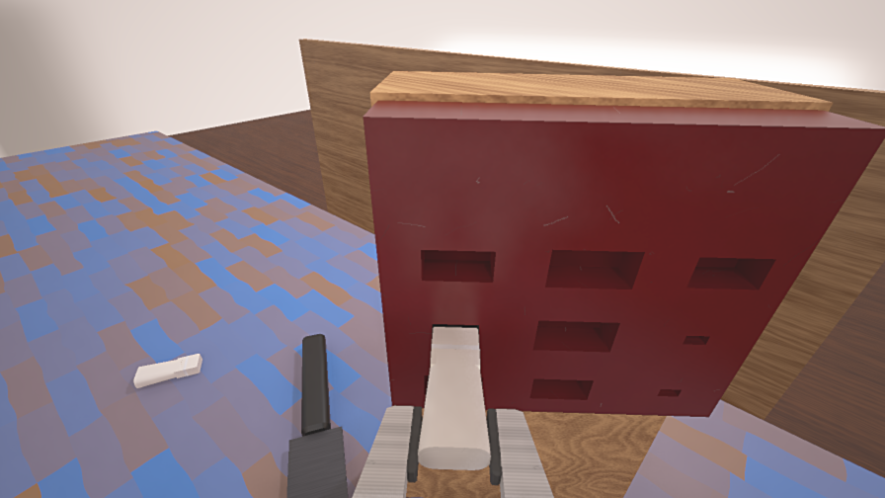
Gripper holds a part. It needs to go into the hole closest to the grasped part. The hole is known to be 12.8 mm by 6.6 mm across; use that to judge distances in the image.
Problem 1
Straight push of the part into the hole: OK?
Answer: Yes. It's lined up and straight, so slide it straight in.

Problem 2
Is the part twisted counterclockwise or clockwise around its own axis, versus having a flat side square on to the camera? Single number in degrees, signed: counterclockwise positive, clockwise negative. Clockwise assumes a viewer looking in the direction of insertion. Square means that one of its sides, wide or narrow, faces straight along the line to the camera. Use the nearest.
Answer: -1

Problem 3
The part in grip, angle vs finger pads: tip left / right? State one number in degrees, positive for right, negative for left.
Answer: 0

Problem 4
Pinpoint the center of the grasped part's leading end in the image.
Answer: (455, 335)

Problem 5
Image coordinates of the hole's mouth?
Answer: (455, 333)

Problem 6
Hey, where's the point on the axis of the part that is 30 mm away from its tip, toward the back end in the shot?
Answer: (454, 440)

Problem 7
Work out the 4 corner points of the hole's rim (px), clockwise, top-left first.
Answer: (432, 323), (479, 325), (477, 342), (432, 341)

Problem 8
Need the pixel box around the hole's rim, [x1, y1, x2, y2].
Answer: [432, 323, 479, 342]

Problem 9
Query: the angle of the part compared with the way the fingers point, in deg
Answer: 0°

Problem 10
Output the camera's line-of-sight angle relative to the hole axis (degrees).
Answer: 45°

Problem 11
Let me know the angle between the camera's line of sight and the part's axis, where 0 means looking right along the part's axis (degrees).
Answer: 45°

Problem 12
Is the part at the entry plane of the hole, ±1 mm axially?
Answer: yes

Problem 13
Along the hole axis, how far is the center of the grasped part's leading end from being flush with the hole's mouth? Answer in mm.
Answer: 0.6 mm

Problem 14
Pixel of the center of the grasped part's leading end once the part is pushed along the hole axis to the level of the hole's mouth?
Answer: (455, 333)

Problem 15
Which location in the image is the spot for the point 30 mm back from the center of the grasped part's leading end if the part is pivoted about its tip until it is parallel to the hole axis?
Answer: (454, 440)
